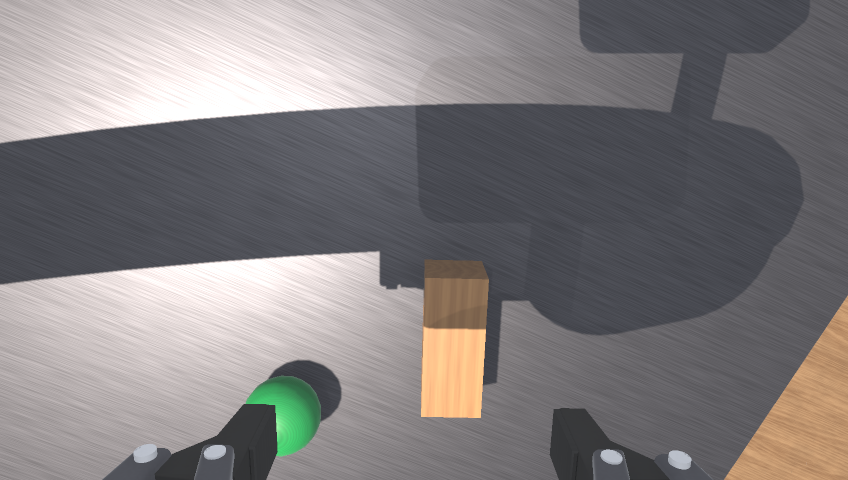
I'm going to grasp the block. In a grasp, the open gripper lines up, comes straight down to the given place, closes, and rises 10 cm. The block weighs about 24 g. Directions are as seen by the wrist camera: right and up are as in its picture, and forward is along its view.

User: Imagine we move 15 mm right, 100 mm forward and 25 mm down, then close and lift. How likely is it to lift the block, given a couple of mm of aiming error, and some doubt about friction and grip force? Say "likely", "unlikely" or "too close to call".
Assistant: too close to call
